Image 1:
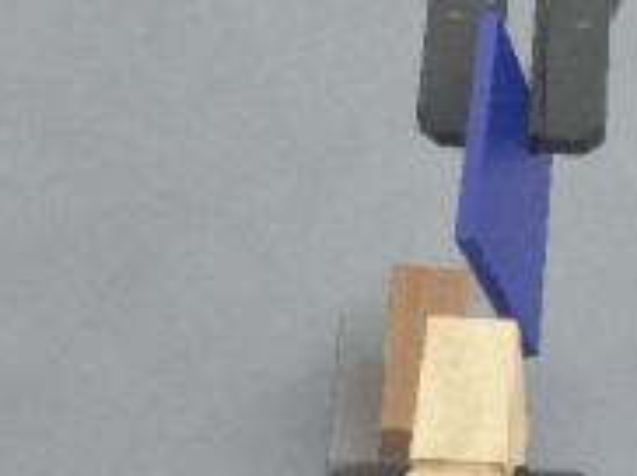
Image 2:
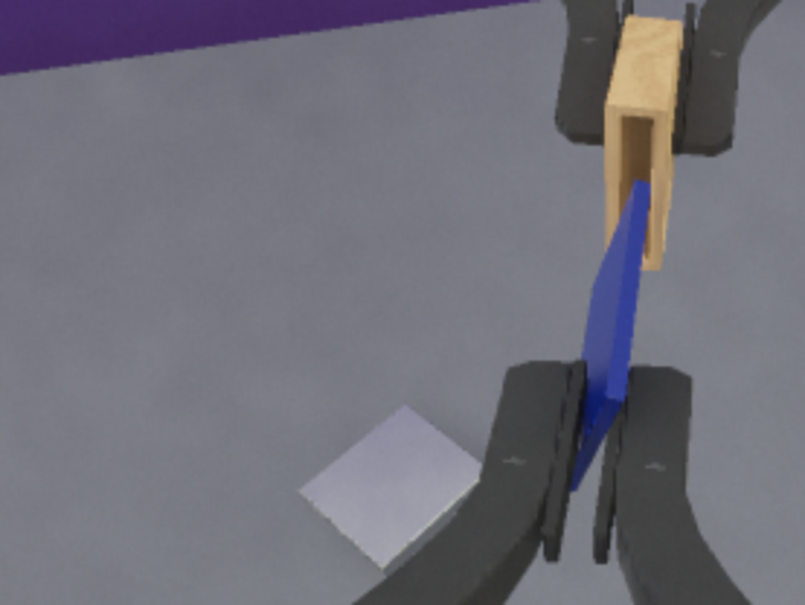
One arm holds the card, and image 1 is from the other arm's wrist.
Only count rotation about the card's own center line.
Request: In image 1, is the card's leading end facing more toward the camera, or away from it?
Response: Toward

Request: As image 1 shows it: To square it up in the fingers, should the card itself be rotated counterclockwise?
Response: No
